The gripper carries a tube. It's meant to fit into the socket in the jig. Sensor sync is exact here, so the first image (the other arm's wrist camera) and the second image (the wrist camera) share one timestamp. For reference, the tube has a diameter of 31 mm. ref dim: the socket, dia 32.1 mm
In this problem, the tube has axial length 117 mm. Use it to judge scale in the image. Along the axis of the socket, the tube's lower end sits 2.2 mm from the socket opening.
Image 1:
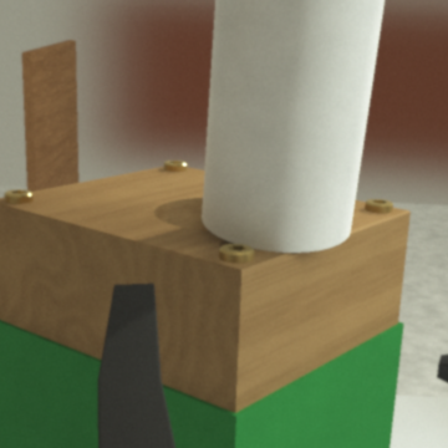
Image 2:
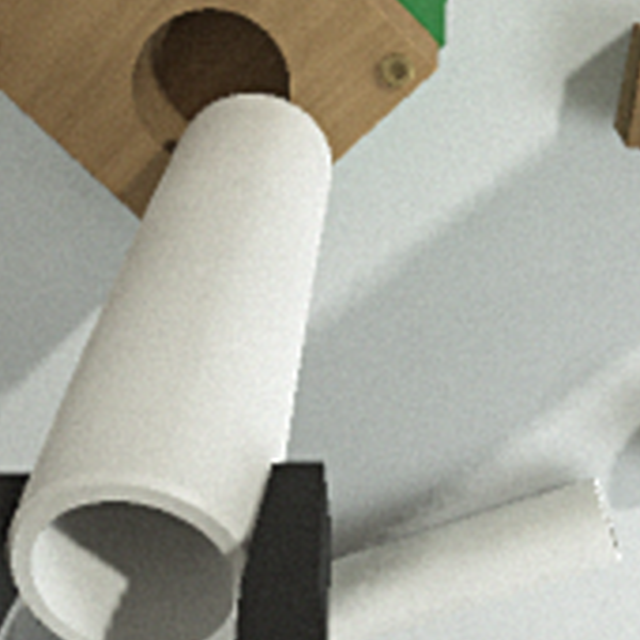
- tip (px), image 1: (275, 222)
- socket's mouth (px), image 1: (225, 213)
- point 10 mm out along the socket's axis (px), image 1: (226, 169)
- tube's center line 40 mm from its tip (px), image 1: (296, 24)
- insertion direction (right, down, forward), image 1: [-0.03, 0.94, 0.34]
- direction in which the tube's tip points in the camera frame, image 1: [-0.07, 0.89, 0.45]
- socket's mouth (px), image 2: (210, 87)
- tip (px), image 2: (253, 166)
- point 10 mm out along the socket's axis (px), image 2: (200, 99)
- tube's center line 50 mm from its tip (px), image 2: (214, 290)
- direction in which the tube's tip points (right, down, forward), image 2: [-0.04, -0.63, 0.78]
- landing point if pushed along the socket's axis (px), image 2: (255, 163)
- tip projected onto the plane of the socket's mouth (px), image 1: (275, 232)

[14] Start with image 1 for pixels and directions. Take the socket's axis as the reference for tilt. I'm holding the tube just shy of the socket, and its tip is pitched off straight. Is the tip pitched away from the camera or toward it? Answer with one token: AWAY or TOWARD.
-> AWAY

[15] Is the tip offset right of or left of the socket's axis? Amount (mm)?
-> right, 11.0 mm

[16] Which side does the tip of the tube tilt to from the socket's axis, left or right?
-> left

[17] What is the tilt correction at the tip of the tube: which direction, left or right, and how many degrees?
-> Right, 2.3°

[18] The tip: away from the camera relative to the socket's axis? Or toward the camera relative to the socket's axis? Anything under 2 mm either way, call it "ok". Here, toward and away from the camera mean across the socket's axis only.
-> toward

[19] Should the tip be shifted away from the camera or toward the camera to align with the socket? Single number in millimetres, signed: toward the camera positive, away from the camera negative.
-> -14.1

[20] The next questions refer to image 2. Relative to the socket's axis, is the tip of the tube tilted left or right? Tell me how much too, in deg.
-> left, 0.9°
